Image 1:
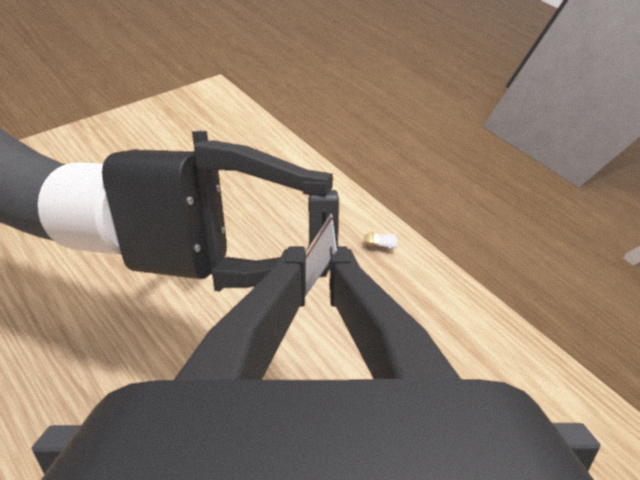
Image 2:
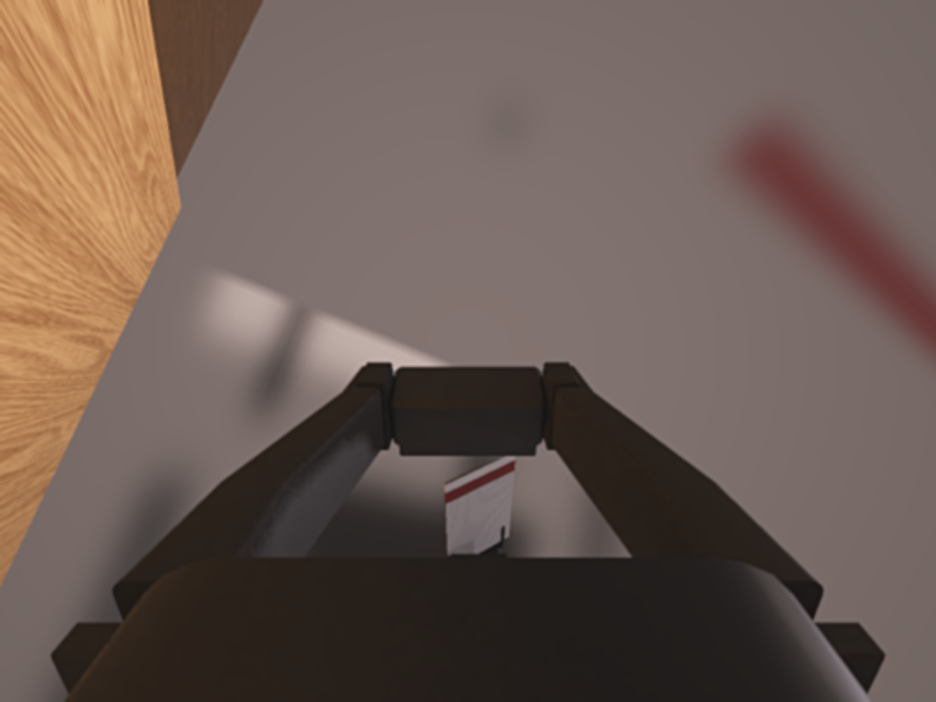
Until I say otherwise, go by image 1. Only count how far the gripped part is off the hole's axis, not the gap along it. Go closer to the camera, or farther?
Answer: Farther.
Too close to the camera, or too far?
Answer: Too close.
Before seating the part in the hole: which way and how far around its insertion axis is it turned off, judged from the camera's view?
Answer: clockwise 30.9°
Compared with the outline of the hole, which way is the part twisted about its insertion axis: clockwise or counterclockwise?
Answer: It's twisted clockwise.
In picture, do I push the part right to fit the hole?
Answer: Yes
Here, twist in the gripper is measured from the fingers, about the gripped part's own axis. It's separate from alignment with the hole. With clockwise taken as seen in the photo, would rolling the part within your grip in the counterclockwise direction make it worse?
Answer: No
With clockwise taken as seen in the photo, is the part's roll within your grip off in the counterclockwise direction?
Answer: No
